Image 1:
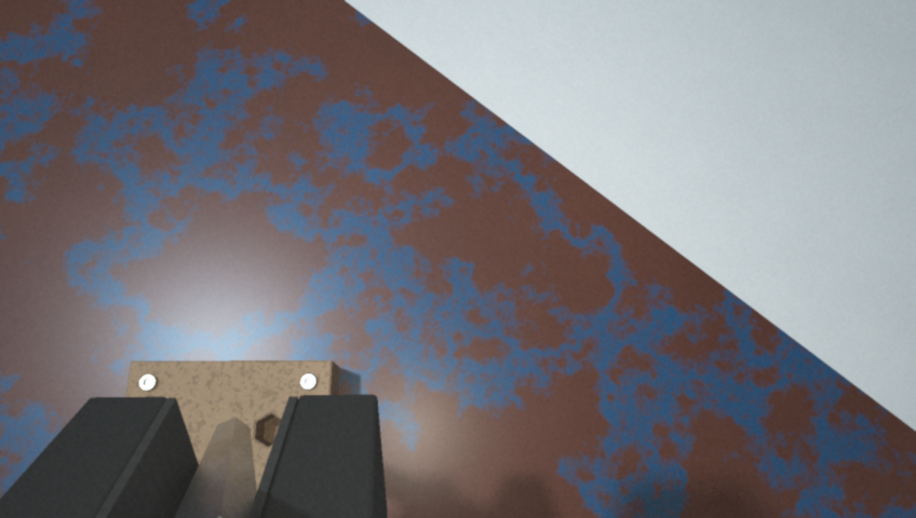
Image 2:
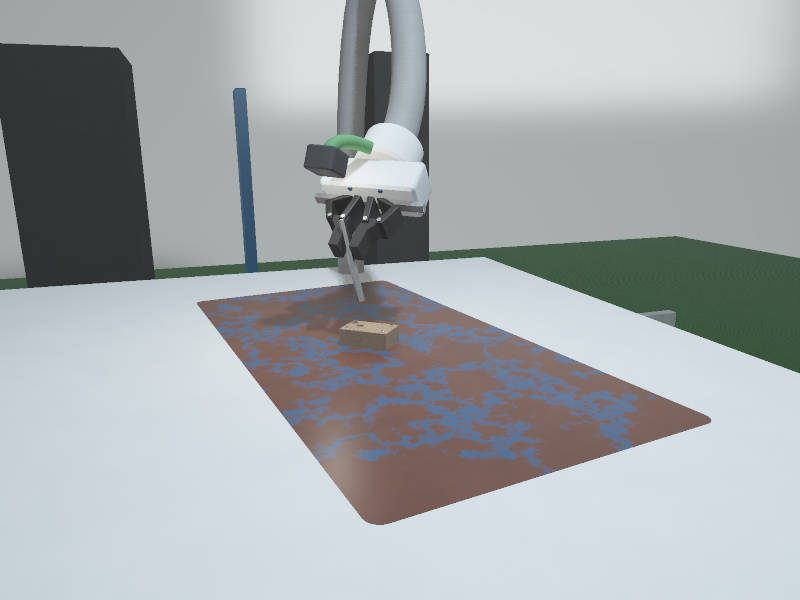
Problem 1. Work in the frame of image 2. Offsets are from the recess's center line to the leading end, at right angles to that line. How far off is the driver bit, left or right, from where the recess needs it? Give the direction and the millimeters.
2 mm right
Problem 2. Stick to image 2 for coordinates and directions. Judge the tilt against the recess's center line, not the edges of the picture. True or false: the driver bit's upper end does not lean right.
true
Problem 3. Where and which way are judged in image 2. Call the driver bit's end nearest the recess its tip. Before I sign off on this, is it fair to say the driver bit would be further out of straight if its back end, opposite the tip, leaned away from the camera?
Yes
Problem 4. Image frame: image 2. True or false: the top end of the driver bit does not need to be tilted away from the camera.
True
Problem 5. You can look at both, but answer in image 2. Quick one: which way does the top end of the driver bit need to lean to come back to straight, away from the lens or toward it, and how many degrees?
Toward the lens, 13°
